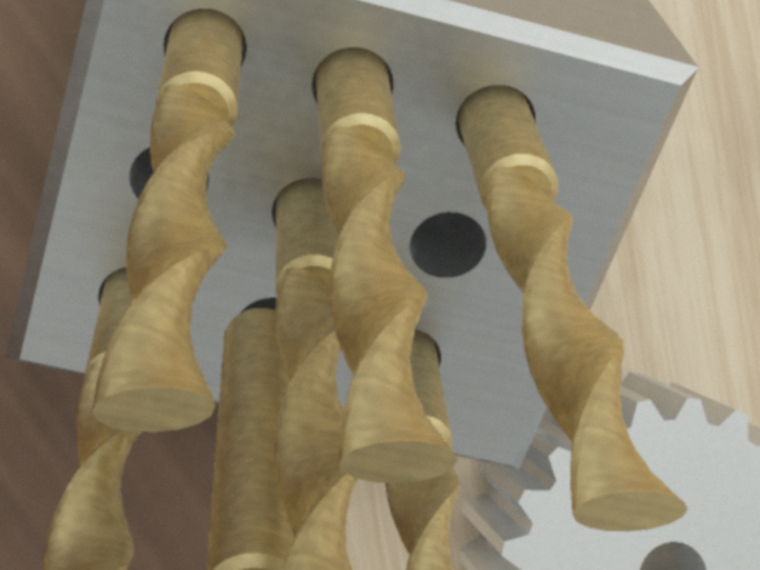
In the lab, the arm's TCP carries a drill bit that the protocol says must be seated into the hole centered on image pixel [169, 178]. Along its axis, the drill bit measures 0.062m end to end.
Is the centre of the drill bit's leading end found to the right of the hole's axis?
Yes

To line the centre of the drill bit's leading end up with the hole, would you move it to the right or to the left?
Left

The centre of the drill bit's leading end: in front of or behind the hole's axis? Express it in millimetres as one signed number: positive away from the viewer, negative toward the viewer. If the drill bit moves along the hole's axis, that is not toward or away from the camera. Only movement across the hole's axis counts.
8.1

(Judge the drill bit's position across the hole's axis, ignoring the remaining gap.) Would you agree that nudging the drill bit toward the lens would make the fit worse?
No
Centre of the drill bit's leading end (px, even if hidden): [260, 335]
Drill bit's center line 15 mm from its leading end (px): [257, 458]
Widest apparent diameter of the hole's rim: 80 px
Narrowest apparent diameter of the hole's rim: 70 px
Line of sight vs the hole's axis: 28.8°
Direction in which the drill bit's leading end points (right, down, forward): [-0.03, -0.41, 0.91]
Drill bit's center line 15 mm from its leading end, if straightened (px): [257, 459]
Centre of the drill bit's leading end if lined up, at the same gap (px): [158, 241]
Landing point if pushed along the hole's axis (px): [262, 266]
